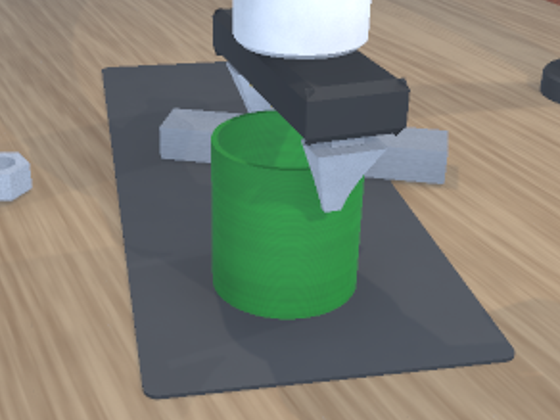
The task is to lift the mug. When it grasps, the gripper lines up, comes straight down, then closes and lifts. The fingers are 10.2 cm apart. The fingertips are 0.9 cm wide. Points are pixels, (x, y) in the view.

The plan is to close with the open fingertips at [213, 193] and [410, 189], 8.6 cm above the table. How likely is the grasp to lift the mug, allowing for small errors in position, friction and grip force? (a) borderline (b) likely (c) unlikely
c
